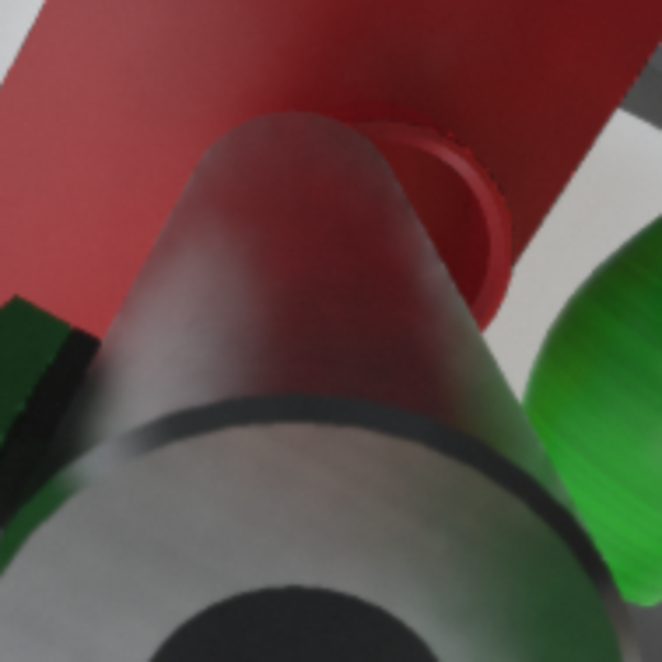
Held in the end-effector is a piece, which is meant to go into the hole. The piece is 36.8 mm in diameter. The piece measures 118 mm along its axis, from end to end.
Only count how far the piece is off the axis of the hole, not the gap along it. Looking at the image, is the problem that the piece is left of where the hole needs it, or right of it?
It's left of it.
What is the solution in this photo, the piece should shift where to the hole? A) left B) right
B
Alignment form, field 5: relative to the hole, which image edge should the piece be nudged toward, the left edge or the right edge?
Right edge
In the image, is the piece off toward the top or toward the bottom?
Top
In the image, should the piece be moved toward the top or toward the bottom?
Bottom
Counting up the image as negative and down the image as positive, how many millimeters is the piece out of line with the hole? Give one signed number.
-6.0 mm
